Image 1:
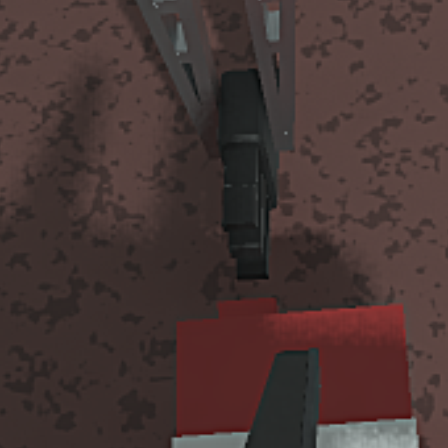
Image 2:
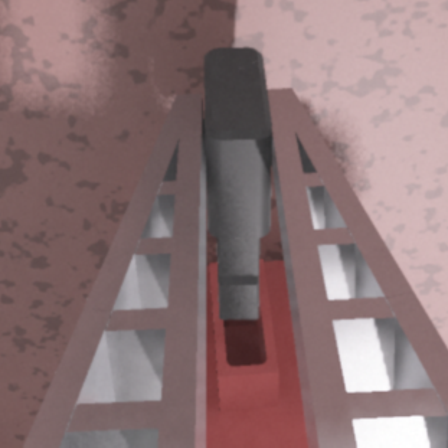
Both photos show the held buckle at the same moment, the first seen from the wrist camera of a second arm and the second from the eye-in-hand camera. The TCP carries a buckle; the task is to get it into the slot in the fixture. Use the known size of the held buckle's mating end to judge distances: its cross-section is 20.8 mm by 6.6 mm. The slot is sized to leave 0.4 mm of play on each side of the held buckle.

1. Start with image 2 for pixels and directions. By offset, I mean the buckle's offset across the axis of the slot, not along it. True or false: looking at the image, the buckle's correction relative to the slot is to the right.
True

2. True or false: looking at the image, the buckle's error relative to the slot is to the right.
False

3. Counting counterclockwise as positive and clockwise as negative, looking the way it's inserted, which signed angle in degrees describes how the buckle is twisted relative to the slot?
-2°

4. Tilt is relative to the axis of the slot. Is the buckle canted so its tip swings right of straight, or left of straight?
Left

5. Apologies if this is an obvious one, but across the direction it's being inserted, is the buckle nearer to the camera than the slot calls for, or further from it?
nearer

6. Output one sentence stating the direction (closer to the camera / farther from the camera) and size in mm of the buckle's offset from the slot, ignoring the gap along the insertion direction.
The buckle is 3.3 mm closer to the camera.

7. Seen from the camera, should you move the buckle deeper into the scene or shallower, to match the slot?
Deeper

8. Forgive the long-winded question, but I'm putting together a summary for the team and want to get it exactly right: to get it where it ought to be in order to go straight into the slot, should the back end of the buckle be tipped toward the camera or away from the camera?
Toward
